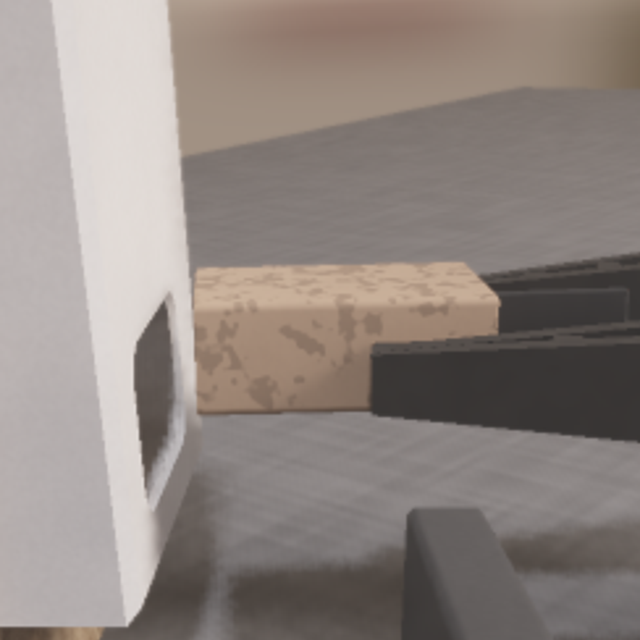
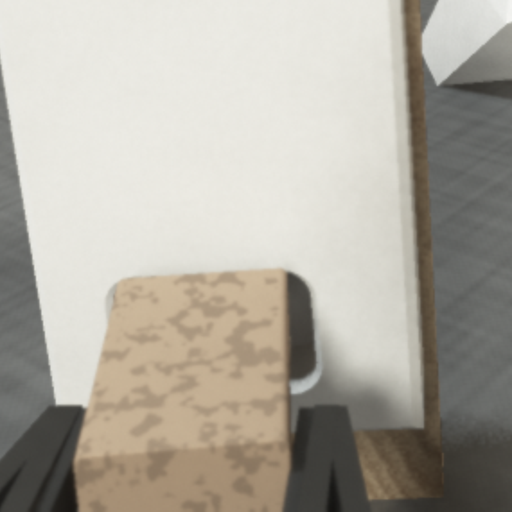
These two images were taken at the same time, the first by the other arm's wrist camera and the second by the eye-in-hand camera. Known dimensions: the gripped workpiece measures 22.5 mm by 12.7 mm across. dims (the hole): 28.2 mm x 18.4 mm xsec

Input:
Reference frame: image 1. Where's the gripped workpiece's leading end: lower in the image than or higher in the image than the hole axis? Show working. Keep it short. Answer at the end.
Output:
Leading end at [196, 338], hole at [161, 397]
Gap along the axis ≈ 4.8 mm
Pushed straight in, it lands at [156, 339]
Its miss has a component of 57.4 px up in the image
Scale that way ≈ 8.5 px/mm
Offset = 57.4 / 8.5 = 6.8 mm
Answer: Higher

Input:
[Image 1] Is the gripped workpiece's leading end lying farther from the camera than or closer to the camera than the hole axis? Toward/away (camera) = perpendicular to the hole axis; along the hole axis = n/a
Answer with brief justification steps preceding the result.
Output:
Image 1: leading end at [196, 338], hole at [161, 397]
Image 2: leading end at [205, 312], hole at [214, 336]
Let g be the gap along the axis, d the offset away from image 1's camera, and s the offset downward in image 1
s ≈ -6.8 mm
In image 1 it looks 4.3 mm out along the axis: 0.98 g + 0.18 d = 4.3
In image 2 it looks -2.1 mm across the axis (right is positive): 1.0 d + 0.06 s = -2.1
Solving: g = 4.7 mm, d = -1.7 mm
Answer: Closer

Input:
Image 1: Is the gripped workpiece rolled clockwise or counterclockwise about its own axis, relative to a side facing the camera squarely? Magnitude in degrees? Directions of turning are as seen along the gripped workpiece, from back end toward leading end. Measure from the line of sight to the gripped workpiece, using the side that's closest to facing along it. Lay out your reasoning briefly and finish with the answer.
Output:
Across its leading end, its midline runs from [194, 284] to [198, 391]
Square to the camera, that would run from [194, 283] to [198, 393]
So it's rolled about 13° counterclockwise
Answer: Counterclockwise, 13 degrees

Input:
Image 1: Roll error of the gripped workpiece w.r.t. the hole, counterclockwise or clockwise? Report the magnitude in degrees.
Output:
Clockwise, 3 degrees

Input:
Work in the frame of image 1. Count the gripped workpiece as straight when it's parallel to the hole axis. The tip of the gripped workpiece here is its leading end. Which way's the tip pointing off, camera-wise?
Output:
Toward the camera.

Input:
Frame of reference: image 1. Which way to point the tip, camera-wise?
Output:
Away from the camera.

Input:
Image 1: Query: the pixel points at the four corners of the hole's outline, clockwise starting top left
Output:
[173, 292], [185, 429], [149, 513], [132, 356]

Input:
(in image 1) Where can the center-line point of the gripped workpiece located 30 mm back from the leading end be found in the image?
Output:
[450, 332]

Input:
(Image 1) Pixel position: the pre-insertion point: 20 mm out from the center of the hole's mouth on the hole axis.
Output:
[327, 393]

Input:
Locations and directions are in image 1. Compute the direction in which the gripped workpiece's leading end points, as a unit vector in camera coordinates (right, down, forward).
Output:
[-1.00, 0.03, -0.02]

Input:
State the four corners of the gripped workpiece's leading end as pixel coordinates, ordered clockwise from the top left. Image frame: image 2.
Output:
[117, 278], [286, 266], [290, 345], [124, 358]

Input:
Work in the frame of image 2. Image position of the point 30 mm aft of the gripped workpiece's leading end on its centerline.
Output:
[188, 473]

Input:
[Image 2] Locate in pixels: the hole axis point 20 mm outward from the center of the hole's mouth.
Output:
[185, 430]

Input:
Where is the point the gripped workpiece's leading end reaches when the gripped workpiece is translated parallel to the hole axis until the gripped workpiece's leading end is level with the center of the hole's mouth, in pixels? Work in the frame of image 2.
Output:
[211, 293]
